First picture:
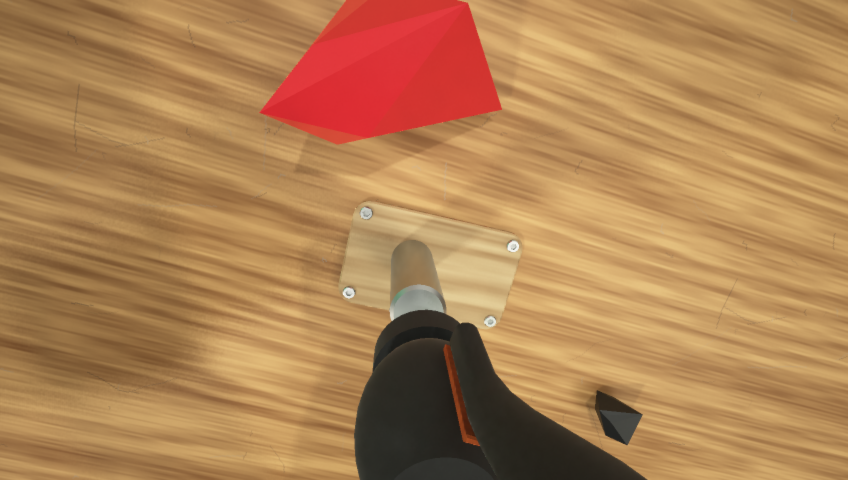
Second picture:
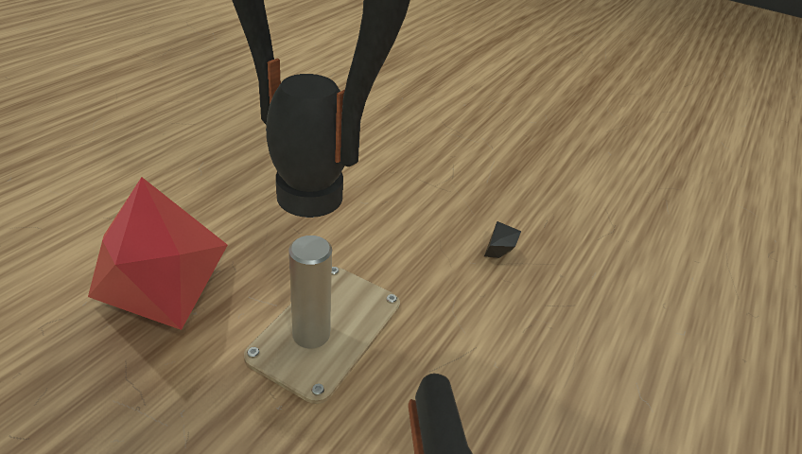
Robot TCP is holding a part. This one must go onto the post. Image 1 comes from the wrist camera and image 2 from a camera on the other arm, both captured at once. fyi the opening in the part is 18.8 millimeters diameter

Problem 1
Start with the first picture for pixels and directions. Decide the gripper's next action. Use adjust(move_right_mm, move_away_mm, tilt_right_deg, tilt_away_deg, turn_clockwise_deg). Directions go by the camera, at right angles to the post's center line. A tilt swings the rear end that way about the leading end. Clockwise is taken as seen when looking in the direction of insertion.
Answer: adjust(-0.1, 0.1, 0, 0, 0)
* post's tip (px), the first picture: (418, 312)
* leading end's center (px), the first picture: (423, 354)
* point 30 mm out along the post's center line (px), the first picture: (424, 360)
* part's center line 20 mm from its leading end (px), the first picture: (429, 400)
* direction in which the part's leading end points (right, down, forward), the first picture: [-0.06, -0.26, 0.96]
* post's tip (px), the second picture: (310, 247)
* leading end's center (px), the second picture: (310, 197)
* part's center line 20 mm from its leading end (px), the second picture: (309, 155)
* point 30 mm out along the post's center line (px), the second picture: (310, 191)
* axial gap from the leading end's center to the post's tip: 27.1 mm
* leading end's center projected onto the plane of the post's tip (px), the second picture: (310, 247)
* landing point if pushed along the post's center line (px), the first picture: (418, 312)

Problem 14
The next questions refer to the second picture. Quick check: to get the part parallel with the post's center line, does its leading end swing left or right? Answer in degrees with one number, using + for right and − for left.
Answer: 0
